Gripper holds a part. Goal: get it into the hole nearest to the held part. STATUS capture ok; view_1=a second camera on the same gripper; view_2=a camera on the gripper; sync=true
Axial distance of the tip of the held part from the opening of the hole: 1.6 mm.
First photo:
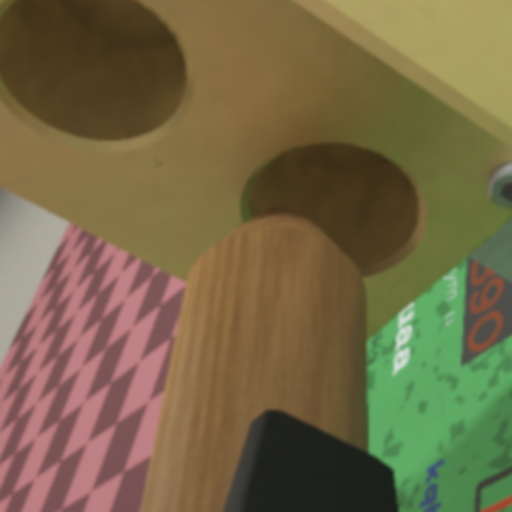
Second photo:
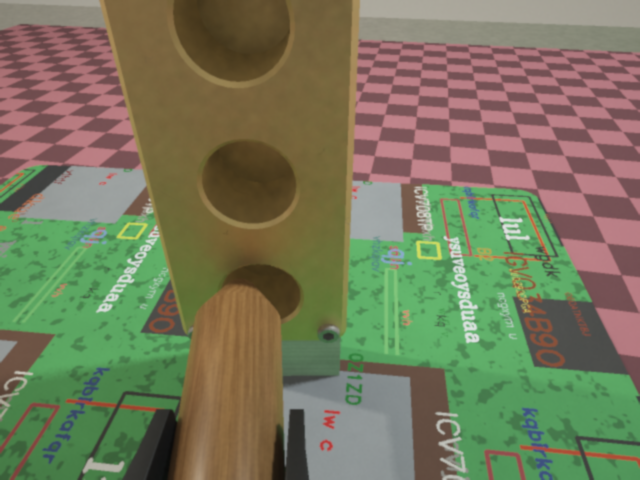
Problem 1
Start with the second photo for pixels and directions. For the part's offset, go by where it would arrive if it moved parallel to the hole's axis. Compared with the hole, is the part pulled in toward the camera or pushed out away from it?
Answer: Pulled in
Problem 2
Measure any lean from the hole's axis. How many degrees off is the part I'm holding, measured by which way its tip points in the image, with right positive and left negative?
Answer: -5°
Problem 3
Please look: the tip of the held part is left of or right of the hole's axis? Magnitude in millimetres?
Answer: Left, 6 mm
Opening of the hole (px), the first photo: (333, 214)
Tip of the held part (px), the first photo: (282, 229)
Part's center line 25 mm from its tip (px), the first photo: (269, 373)
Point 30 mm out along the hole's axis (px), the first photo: (313, 402)
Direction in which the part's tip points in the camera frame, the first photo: [-0.06, -0.54, 0.84]
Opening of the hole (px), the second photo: (260, 297)
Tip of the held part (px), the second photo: (240, 289)
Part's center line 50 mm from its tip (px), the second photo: (228, 465)
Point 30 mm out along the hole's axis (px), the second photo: (247, 385)
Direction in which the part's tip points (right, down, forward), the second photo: [-0.09, -0.60, 0.80]
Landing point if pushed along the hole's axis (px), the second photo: (241, 285)
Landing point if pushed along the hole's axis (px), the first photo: (283, 220)
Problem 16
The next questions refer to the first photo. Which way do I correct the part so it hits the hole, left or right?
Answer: right
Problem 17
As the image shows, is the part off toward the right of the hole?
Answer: No
